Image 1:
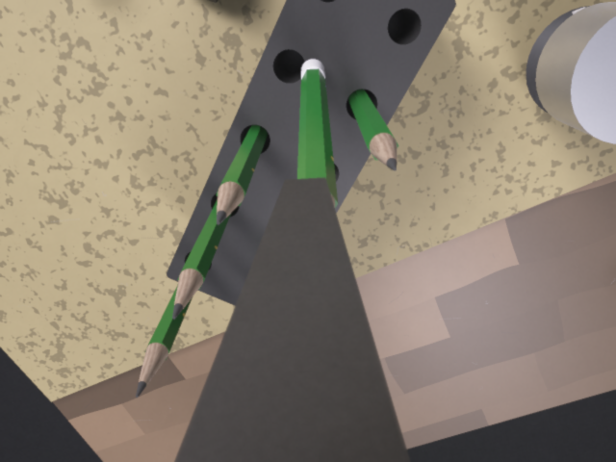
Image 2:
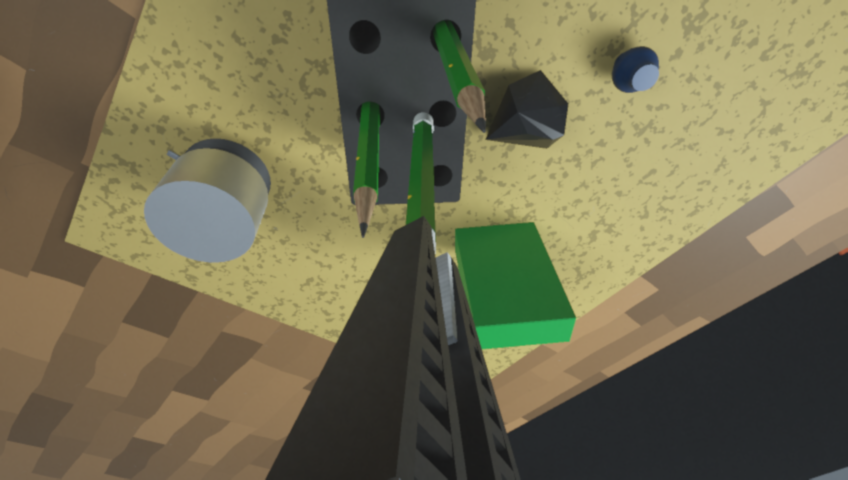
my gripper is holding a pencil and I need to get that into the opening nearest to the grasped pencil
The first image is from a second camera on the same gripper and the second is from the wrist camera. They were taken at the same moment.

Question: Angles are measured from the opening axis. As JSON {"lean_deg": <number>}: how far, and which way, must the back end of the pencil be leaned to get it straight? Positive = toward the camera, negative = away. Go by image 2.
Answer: {"lean_deg": -9}
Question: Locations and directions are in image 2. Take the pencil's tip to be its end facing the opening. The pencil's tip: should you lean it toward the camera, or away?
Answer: toward
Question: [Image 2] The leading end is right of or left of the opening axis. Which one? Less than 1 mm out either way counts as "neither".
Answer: Left
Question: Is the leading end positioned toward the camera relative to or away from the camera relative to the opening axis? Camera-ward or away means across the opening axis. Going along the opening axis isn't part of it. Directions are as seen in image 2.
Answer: Away
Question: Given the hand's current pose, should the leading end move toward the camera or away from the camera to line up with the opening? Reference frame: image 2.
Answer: Toward
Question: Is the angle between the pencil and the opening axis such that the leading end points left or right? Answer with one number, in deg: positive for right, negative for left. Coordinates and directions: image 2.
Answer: +3
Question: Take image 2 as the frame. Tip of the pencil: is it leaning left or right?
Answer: Right.
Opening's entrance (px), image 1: [289, 66]
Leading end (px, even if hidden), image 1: [312, 70]
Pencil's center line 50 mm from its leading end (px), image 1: [314, 112]
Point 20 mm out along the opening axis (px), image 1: [286, 72]
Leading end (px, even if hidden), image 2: [423, 121]
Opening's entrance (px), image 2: [442, 113]
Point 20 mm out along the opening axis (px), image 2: [447, 132]
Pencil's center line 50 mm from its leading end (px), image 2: [422, 160]
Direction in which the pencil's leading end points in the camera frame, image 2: [0.01, -0.53, 0.85]
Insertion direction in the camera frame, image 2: [-0.07, -0.64, 0.76]
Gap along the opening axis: 1.1 mm
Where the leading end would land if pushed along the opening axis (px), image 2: [423, 120]
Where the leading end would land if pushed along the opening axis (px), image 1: [312, 69]
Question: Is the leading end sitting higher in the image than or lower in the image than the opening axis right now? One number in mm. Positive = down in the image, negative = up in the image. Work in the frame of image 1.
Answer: +1.3
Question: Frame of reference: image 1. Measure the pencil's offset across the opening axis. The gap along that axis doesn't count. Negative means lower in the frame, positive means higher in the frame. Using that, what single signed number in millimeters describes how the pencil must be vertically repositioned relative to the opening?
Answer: +1.3 mm
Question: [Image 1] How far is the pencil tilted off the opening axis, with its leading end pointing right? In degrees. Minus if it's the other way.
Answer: -1
